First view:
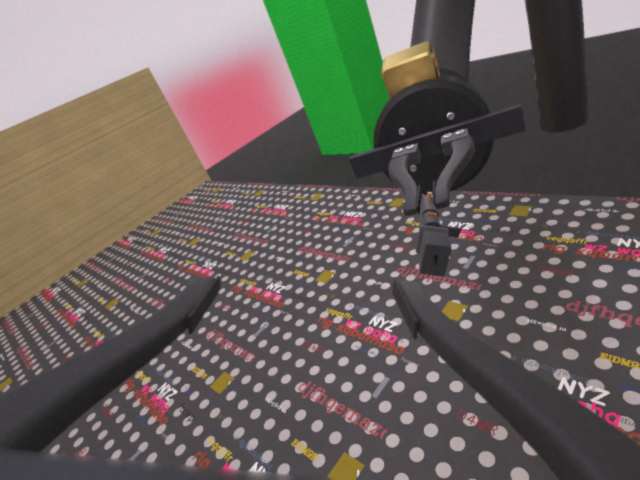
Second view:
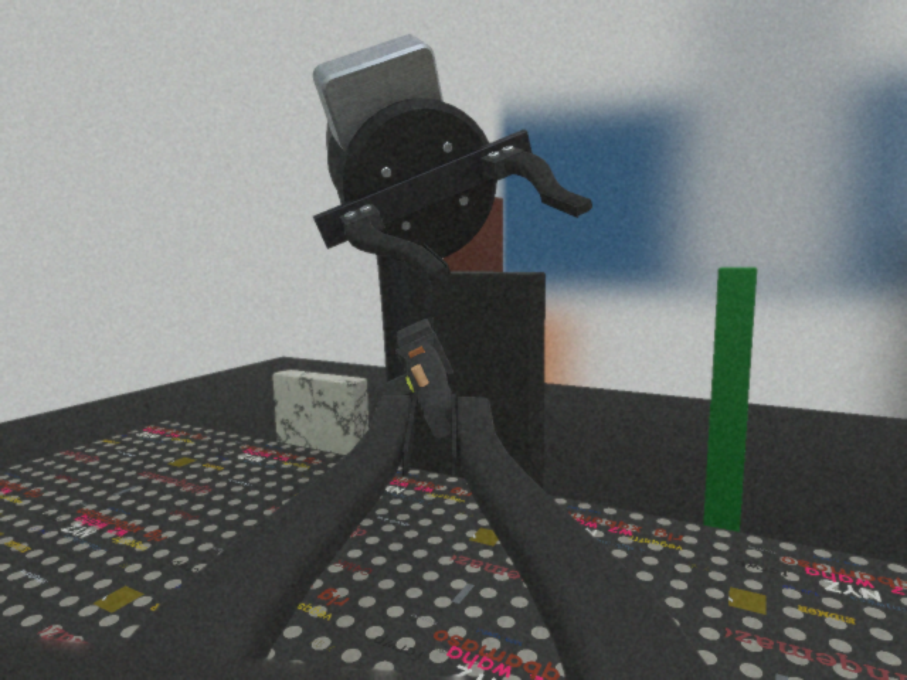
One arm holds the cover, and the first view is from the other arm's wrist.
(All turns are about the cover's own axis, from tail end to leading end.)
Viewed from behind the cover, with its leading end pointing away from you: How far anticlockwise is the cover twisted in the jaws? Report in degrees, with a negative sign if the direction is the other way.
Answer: +26
